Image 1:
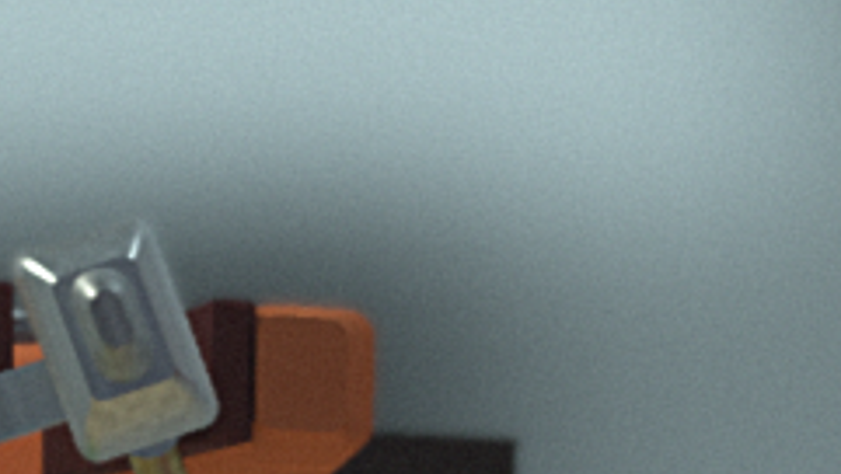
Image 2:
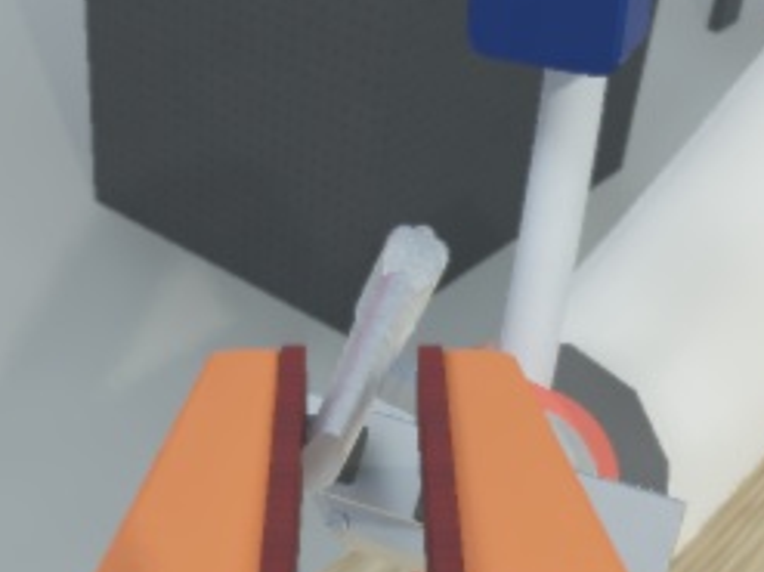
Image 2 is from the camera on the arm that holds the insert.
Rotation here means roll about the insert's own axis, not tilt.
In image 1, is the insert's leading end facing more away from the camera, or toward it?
toward
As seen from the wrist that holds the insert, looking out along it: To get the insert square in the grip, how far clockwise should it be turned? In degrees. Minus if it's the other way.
-22
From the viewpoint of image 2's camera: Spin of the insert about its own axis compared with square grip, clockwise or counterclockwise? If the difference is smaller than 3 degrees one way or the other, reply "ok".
clockwise
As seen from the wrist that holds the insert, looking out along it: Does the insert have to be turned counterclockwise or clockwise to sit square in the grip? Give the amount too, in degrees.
counterclockwise, 22 degrees
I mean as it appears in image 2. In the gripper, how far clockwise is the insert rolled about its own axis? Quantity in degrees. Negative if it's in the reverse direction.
+22
